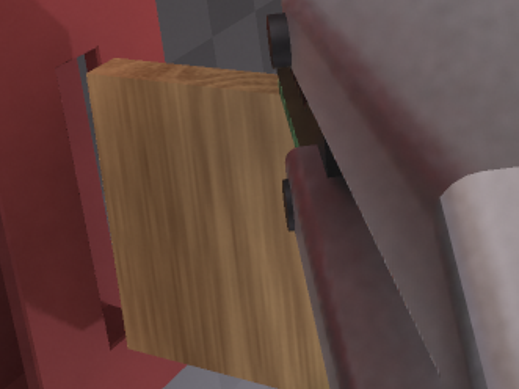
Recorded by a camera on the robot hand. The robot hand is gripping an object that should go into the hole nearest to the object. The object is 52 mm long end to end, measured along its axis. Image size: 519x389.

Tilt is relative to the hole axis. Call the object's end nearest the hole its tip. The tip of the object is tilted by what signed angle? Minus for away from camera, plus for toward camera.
+4°
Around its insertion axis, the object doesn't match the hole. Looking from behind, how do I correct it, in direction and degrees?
Counter-clockwise by 2°
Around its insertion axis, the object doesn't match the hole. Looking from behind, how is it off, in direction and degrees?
Clockwise by 2°
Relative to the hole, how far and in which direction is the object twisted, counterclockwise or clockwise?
It's twisted 2° clockwise.
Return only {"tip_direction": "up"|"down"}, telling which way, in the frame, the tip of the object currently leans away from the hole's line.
{"tip_direction": "down"}
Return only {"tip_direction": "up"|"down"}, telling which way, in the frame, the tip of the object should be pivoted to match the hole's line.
{"tip_direction": "up"}
